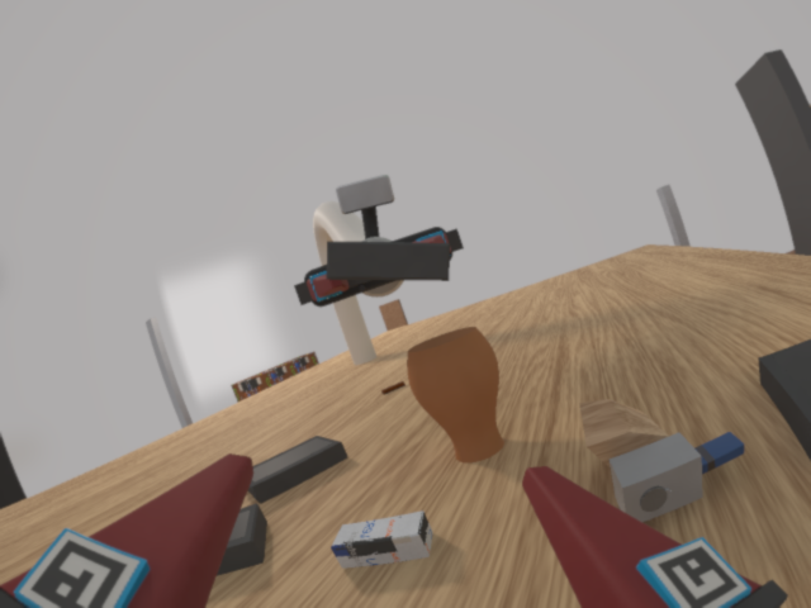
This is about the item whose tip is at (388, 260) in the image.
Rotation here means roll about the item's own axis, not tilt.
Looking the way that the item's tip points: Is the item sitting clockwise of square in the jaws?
No

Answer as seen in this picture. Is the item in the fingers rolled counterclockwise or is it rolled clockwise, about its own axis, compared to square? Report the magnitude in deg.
20° clockwise

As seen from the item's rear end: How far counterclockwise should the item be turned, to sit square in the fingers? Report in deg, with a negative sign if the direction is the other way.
-20
